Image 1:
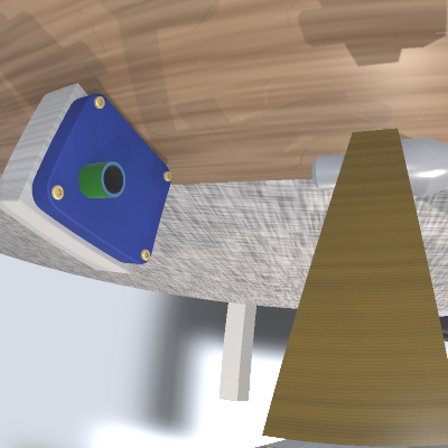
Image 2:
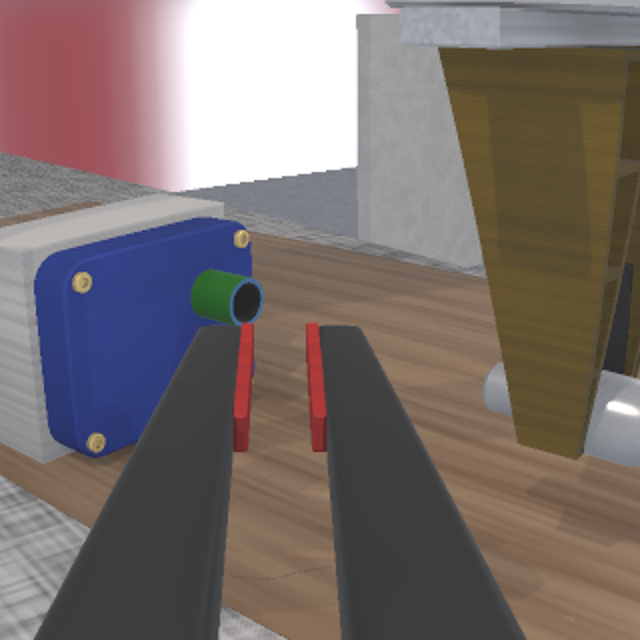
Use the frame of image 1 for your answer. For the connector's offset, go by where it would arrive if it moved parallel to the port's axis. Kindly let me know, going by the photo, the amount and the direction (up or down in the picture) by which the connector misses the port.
Down, 3 mm
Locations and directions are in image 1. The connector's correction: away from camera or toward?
Toward the camera.
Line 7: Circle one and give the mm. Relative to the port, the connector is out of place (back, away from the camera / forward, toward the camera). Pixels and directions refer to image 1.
Back, away from the camera, 8 mm
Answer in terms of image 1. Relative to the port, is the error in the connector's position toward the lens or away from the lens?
Away from the lens
